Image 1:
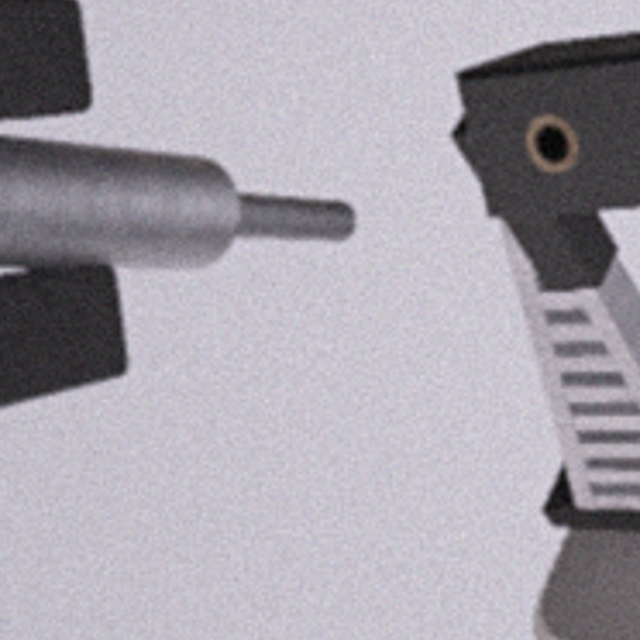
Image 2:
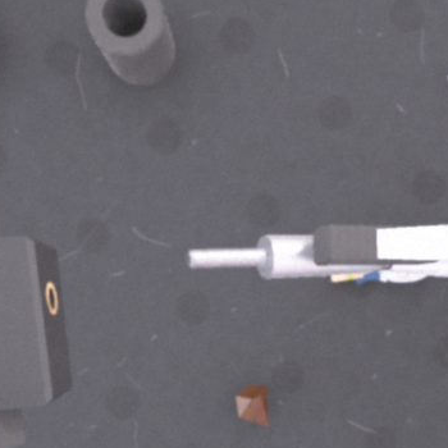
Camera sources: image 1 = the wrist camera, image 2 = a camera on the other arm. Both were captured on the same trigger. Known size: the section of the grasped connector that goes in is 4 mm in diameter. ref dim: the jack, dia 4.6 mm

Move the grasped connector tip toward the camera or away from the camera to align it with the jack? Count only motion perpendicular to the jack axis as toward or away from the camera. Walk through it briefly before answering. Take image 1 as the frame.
Image 1: tip at [344, 221], jack at [552, 144]
Image 2: tip at [188, 259], jack at [51, 298]
Let g be the gap along the axis, d the offset away from image 1's camera, and s the offset downward in image 1
s ≈ -1.6 mm
In image 1 it looks 20.8 mm out along the axis: 0.58 g + 0.82 d + 0.01 s = 20.8
In image 2 it looks 27.3 mm out along the axis: 0.97 g - 0.06 d - 0.25 s = 27.3
Solving: g = 28.1 mm, d = 5.5 mm
Answer: Toward
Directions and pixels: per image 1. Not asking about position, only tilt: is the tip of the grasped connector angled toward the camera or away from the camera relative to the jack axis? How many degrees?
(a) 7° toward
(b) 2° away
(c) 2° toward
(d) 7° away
d
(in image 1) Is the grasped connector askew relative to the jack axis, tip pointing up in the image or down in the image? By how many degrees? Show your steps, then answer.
Tip at [344, 221]
30 mm back along its center line: [69, 205]
If it were straight, that would be at [84, 338]
The difference has a component of 127.0 px up in the image
At about 13.42 px/mm, that's 127.0 / 13.42 = 9.5 mm
Its back end leans asin(9.5 / 30) = 18° that way, so its tip points down in the image
Answer: Down, 18°
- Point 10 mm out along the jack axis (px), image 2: [102, 294]
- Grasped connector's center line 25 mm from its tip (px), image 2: [291, 256]
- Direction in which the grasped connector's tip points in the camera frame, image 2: [-0.88, 0.09, -0.46]
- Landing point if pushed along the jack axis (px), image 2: [48, 270]
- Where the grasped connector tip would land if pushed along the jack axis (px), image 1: [509, 147]
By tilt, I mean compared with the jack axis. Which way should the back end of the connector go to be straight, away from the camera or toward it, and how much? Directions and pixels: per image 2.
Toward the camera, 19 degrees.
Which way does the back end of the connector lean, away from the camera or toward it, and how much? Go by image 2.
Away from the camera, 19 degrees.
